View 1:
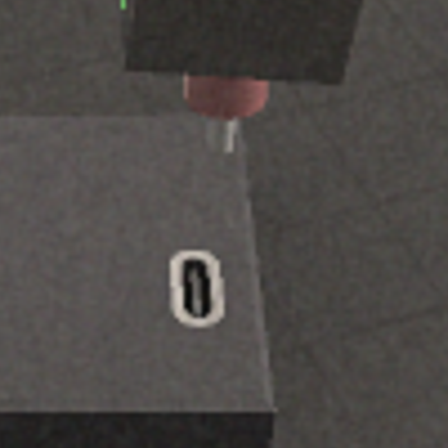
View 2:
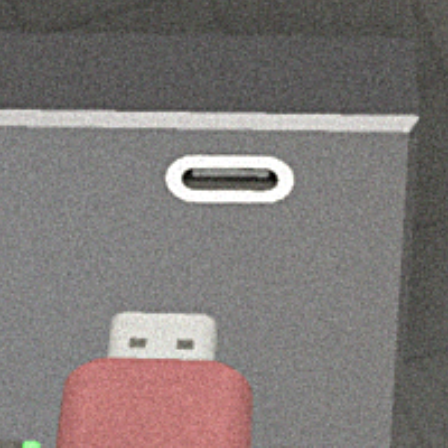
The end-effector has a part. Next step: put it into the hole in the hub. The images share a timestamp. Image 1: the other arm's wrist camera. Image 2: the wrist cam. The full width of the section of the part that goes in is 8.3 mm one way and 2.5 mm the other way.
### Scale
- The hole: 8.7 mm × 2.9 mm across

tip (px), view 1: (218, 127)
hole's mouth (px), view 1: (196, 288)
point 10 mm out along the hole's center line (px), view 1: (201, 218)
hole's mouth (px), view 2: (229, 179)
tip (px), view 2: (164, 322)
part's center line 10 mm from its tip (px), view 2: (155, 424)
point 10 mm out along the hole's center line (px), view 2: (226, 262)
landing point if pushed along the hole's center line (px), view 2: (176, 164)
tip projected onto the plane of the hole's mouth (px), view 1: (208, 256)

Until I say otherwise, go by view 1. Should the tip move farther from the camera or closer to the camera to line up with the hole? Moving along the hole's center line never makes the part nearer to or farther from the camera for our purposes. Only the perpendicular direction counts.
closer

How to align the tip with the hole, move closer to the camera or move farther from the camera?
closer
